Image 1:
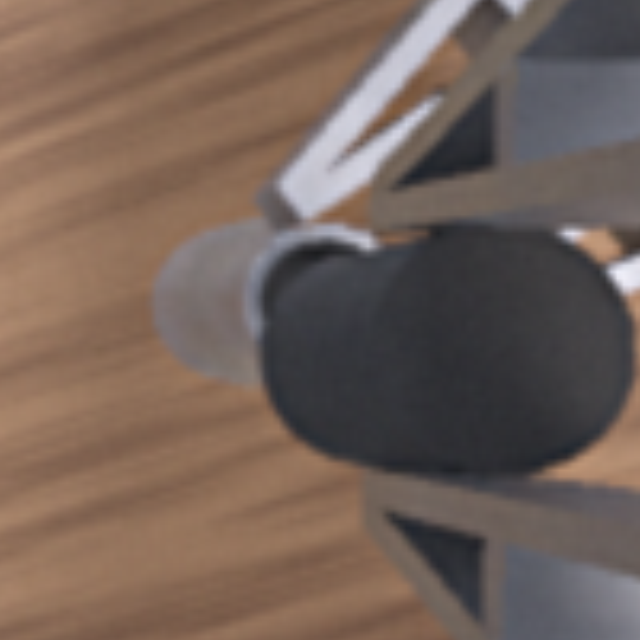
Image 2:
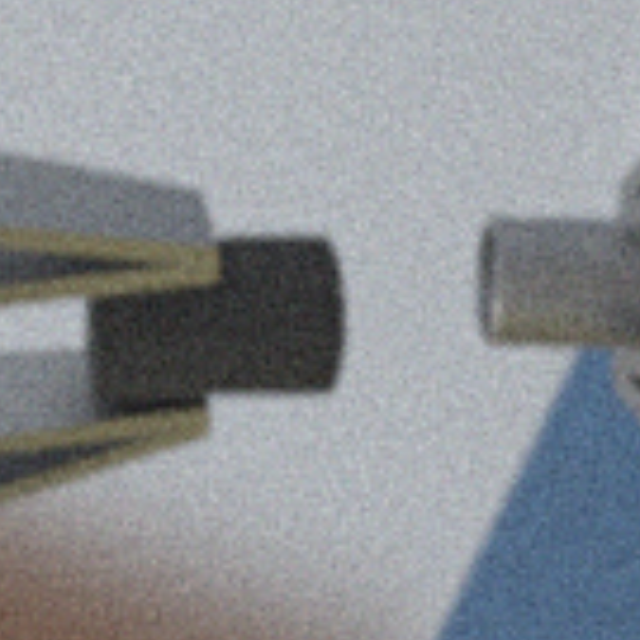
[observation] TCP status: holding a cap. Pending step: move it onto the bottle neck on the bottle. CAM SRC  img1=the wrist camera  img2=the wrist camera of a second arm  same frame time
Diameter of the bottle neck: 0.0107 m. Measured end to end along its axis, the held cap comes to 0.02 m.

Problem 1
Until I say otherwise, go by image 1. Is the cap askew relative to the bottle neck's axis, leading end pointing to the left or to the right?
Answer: left
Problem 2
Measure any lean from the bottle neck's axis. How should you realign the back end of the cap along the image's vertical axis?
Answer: Tilt it down
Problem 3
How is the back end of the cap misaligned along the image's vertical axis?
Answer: Tilted up
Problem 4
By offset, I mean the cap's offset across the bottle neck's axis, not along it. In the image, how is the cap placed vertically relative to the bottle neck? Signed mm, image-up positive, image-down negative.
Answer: -3.8 mm
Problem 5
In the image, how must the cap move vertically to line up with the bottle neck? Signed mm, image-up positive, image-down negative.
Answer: +3.8 mm
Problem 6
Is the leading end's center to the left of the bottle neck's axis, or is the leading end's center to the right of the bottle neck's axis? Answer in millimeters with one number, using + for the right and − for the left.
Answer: +0.4
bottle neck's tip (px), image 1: (327, 300)
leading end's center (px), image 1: (369, 358)
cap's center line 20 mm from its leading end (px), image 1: (501, 349)
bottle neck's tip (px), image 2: (486, 280)
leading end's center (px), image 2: (327, 314)
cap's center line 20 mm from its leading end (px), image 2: (94, 318)
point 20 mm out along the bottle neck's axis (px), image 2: (242, 272)
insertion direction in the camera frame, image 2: [0.98, 0.03, -0.18]
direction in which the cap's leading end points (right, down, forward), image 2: [1.00, -0.02, -0.02]
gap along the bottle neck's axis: 12.7 mm
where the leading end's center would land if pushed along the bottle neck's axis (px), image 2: (481, 320)
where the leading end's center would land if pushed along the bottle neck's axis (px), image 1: (333, 355)
